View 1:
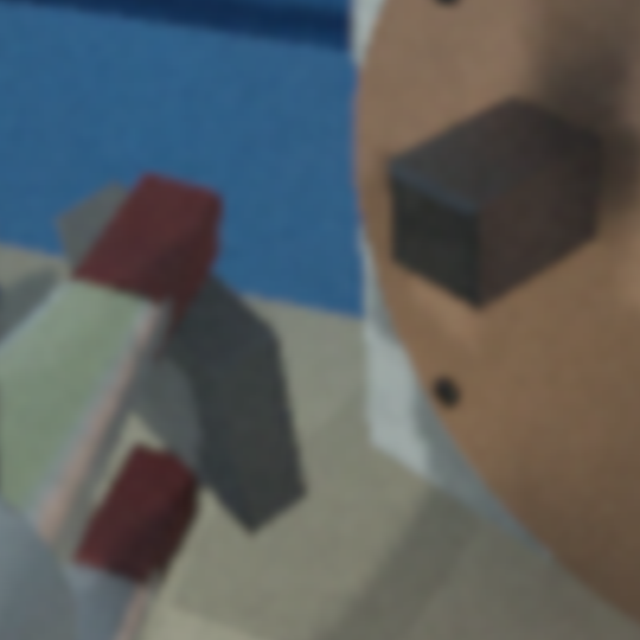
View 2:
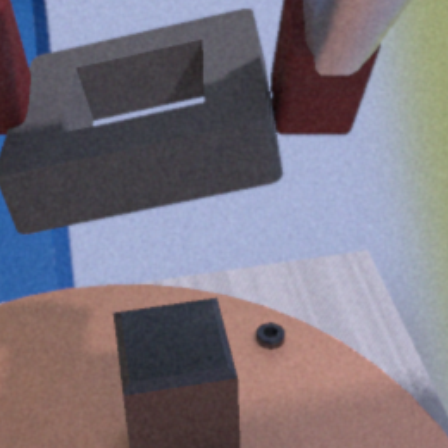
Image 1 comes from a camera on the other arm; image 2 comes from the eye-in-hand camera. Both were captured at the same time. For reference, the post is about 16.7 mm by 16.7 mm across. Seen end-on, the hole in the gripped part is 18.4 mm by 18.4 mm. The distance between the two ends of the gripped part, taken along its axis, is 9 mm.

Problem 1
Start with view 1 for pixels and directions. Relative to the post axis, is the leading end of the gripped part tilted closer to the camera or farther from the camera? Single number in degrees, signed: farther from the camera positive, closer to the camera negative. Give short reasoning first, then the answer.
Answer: Leading end at [212, 340]
10 mm back along its center line: [146, 385]
If it were straight, that would be at [148, 377]
The difference has a component of 7.0 px farther from the camera
At about 3.59 px/mm, that's 7.0 / 3.59 = 1.9 mm
Its rear end leans asin(1.9 / 10) = 11° that way, so its leading end points closer to the camera
So: -11
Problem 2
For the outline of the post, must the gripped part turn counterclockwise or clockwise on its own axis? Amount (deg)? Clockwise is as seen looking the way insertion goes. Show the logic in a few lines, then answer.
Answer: Across its leading end, its midline runs from [136, 266] to [296, 421]
Matched to the post, that would run from [140, 279] to [292, 408]
So it's rolled about 8° clockwise
So: 8° counterclockwise
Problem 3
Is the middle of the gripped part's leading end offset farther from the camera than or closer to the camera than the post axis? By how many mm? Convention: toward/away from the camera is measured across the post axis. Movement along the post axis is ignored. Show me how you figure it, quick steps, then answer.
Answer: View 1: leading end at [212, 340], post at [427, 239]
View 2: leading end at [152, 140], post at [172, 338]
Let g be the gap along the axis, d the offset away from view 1's camera, and s the offset downward in view 1
s ≈ -2.4 mm
In view 1 it looks 28.9 mm out along the axis: 0.81 g + 0.58 d = 28.9
In view 2 it looks -0.4 mm across the axis (right is positive): -0.74 d - 0.67 s = -0.4
Solving: g = 33.7 mm, d = 2.7 mm
So: 2.7 mm farther
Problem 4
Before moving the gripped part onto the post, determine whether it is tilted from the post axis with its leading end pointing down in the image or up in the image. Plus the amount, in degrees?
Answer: 4° up
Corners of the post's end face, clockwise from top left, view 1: [388, 173], [466, 214], [466, 305], [390, 262]
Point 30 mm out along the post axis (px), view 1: [254, 339]
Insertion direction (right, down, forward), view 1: [0.69, -0.45, 0.57]
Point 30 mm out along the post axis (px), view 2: [159, 177]
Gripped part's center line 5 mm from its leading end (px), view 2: [143, 108]
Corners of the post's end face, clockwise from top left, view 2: [120, 311], [210, 298], [228, 367], [129, 382]
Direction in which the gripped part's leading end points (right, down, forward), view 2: [0.25, 0.87, 0.44]
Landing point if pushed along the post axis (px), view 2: [168, 320]
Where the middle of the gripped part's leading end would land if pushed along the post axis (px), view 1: [407, 229]
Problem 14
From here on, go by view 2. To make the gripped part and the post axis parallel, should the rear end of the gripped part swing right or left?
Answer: Right
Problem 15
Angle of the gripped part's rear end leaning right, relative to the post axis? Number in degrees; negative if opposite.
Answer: -11
